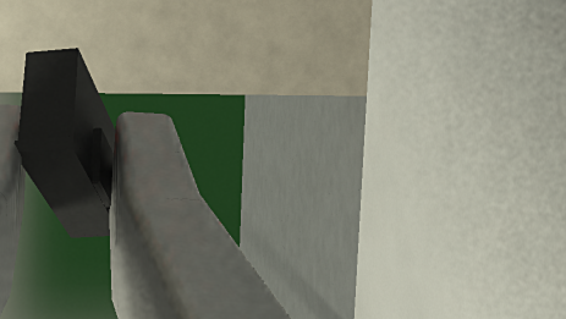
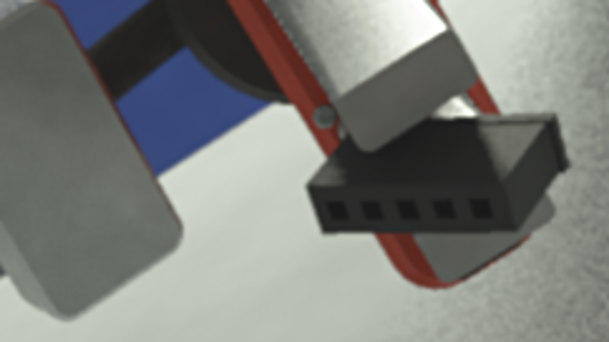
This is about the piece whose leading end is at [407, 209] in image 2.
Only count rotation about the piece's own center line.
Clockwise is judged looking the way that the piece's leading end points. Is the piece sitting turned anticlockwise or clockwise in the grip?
Anticlockwise
